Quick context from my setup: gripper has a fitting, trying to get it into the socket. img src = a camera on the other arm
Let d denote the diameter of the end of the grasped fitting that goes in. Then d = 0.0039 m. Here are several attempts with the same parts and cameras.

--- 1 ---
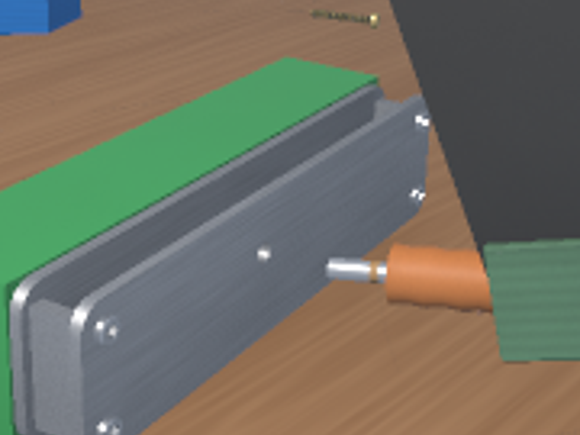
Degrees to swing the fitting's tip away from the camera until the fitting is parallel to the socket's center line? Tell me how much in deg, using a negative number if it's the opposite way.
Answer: 9
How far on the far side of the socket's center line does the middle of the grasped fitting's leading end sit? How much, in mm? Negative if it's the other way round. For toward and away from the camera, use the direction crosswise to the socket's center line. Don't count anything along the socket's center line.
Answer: 1
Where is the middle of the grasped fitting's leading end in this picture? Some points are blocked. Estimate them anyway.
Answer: (330, 268)
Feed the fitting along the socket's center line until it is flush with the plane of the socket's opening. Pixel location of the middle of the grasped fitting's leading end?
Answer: (268, 249)

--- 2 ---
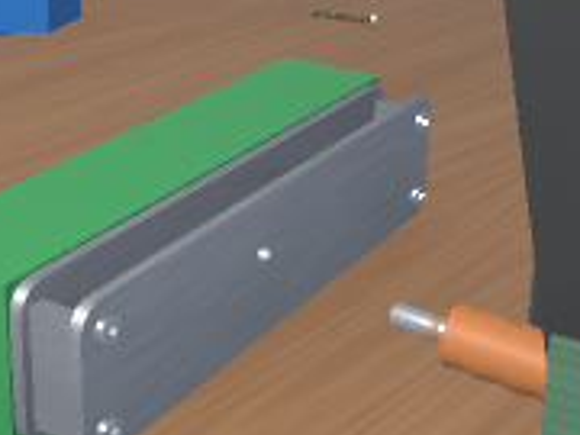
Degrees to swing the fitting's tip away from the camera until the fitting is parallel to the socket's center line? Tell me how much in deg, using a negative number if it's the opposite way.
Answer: -5
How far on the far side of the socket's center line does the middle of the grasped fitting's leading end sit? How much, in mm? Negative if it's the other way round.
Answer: -4
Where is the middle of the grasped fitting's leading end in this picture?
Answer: (395, 313)
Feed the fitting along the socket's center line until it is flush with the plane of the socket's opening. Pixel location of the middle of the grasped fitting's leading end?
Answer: (248, 268)

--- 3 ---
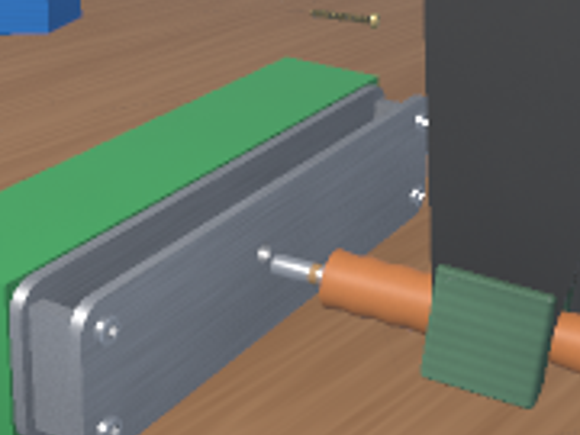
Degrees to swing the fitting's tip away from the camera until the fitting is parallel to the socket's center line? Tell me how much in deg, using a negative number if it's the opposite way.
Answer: 3
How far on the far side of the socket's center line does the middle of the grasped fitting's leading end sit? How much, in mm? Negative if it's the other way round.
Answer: 0
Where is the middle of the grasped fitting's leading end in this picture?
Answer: (275, 263)
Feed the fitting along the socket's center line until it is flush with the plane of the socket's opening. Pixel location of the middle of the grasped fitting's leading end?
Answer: (263, 259)

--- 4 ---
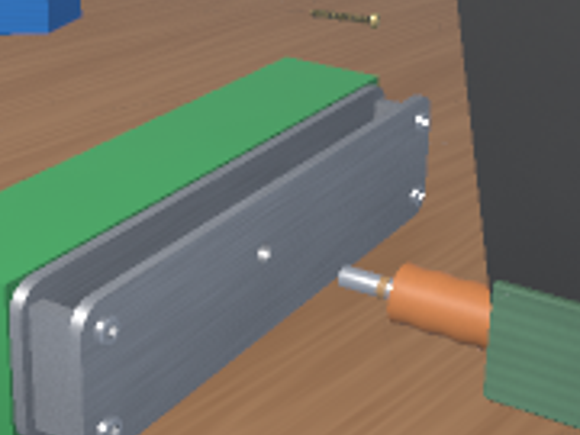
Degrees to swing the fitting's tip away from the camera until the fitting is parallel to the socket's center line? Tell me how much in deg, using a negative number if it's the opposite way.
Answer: 0
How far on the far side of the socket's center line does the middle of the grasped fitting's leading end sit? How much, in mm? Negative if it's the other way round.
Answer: 0
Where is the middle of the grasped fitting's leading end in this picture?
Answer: (343, 275)
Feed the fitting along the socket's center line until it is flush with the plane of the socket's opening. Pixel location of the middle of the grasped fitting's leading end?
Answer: (264, 252)

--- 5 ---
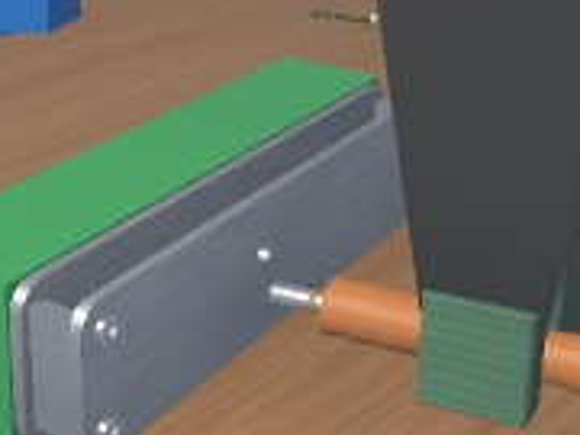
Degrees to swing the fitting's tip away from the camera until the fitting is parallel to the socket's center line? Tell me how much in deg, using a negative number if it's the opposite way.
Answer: 5
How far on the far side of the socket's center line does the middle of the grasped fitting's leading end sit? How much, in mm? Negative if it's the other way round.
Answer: 4
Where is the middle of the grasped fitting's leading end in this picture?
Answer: (273, 291)
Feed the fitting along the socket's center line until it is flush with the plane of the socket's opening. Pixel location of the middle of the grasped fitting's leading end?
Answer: (262, 288)

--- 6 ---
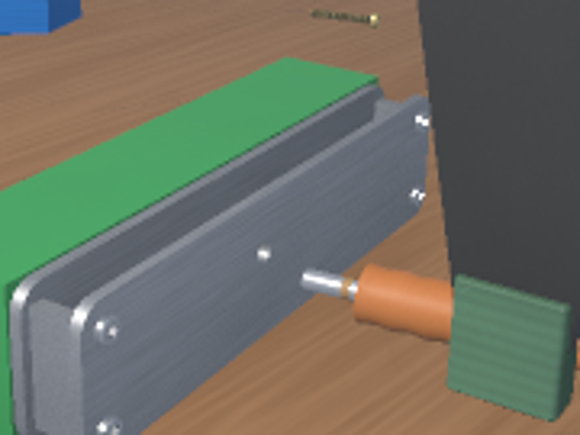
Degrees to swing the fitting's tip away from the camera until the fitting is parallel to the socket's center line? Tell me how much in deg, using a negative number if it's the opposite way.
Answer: 5
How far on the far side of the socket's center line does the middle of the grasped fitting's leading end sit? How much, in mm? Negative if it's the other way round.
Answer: 2
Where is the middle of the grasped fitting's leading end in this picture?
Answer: (305, 278)
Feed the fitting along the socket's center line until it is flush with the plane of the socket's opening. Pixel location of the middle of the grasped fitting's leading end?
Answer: (264, 266)

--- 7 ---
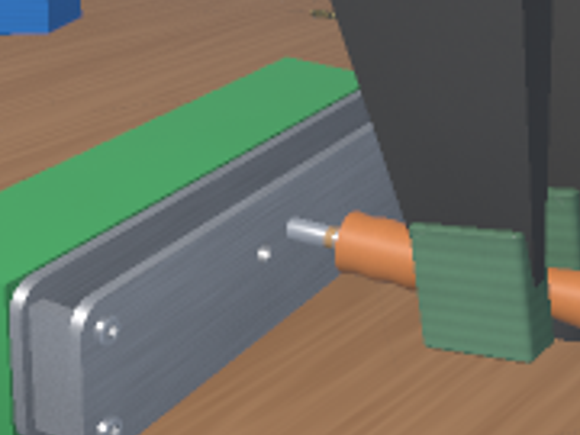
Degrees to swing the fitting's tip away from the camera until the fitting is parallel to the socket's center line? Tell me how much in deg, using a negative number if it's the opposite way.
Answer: -1
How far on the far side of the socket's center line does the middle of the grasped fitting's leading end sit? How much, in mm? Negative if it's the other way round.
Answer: -8
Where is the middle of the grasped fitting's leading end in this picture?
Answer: (291, 227)
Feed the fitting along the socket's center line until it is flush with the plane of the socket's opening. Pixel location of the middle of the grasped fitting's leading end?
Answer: (253, 217)

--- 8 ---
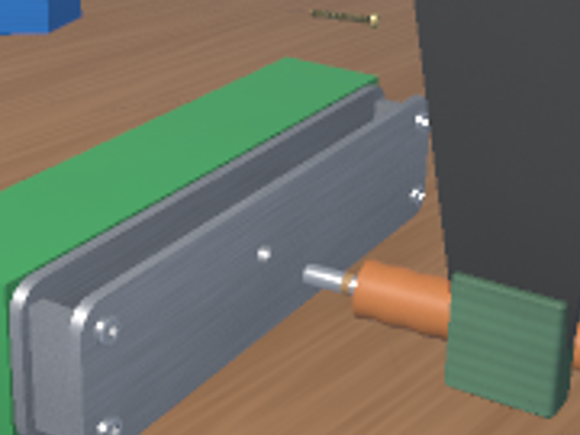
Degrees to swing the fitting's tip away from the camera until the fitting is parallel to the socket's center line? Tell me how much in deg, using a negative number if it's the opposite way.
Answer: 3
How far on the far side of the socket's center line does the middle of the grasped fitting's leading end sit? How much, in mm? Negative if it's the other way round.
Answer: 4
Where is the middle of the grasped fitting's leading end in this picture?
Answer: (307, 273)
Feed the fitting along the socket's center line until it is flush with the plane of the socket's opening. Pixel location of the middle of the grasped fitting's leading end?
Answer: (271, 262)
